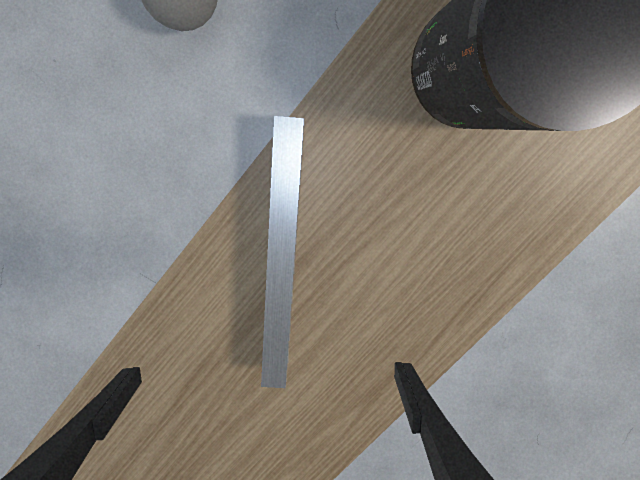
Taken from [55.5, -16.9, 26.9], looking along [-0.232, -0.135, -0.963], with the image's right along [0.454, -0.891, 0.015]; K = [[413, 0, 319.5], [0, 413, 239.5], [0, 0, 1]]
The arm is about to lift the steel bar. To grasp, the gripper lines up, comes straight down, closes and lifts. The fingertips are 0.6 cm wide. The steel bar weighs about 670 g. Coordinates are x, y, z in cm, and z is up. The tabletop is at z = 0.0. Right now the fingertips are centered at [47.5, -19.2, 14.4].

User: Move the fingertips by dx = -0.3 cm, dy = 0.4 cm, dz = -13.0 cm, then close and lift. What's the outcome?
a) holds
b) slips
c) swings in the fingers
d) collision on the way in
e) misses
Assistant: a
